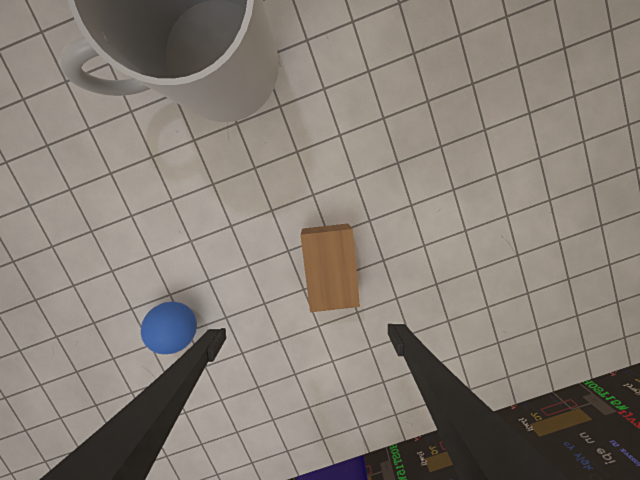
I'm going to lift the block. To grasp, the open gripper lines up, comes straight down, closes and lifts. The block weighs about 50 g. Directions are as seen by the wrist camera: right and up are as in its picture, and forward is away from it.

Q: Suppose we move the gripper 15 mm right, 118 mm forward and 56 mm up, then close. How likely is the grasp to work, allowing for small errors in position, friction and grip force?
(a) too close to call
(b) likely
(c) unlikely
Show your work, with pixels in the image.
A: Open fingertips: (288, 220) and (375, 218)
Their height above the table: 20 mm
Way in: clear.
Between the pads: nothing. They close 4 mm to the side of it.
Answer: c
